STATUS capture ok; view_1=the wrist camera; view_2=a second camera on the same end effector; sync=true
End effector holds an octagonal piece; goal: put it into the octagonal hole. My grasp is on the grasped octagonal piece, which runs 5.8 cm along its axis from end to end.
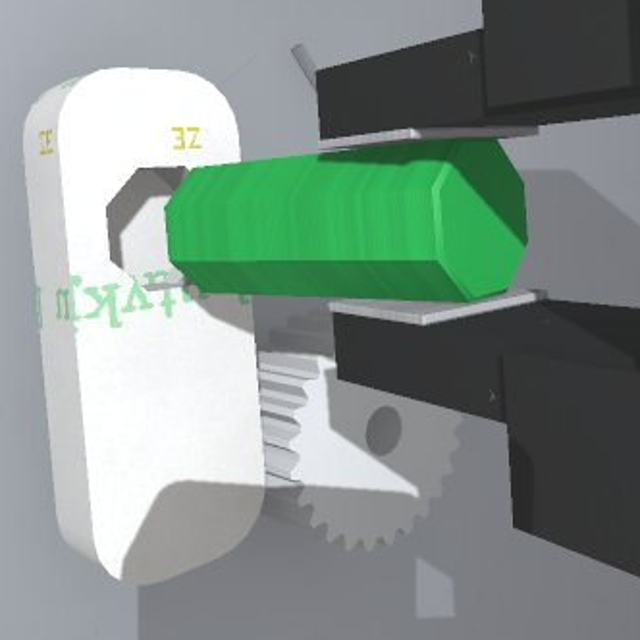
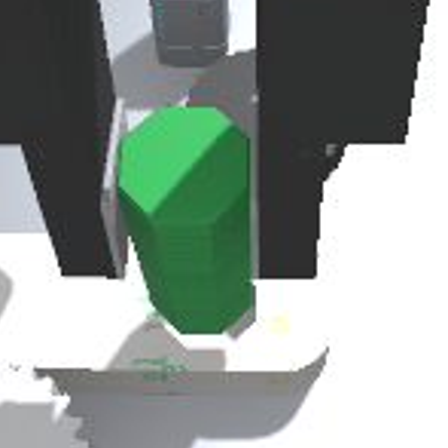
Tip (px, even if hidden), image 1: (216, 228)
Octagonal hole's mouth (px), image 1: (167, 227)
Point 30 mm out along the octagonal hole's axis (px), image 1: (258, 226)
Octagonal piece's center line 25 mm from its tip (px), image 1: (315, 224)
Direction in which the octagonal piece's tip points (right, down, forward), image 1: [-0.79, 0.03, 0.61]
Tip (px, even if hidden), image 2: (202, 287)
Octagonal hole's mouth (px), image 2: (207, 303)
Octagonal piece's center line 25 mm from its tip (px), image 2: (195, 242)
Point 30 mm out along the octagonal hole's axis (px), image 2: (200, 238)
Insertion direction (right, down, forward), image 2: [-0.01, 0.52, 0.85]
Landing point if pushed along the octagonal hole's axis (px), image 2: (205, 313)
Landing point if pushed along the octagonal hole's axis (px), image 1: (180, 228)
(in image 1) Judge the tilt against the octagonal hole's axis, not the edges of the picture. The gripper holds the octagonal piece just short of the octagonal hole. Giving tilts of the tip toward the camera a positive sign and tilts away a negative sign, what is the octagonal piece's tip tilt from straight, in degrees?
+6.7°
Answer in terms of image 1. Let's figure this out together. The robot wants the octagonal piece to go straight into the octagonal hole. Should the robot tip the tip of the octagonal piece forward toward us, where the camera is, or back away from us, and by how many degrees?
Back away from us, 6.7 degrees.
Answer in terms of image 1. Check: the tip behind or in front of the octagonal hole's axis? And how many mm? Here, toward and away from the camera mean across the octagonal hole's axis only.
2.7 mm behind
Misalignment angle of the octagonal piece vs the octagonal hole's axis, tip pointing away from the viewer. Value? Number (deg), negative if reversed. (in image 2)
6.8
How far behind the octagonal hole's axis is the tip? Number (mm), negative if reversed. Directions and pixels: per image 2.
-2.5
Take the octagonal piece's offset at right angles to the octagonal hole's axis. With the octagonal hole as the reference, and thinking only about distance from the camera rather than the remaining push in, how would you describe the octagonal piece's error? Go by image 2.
Closer to the camera than the target
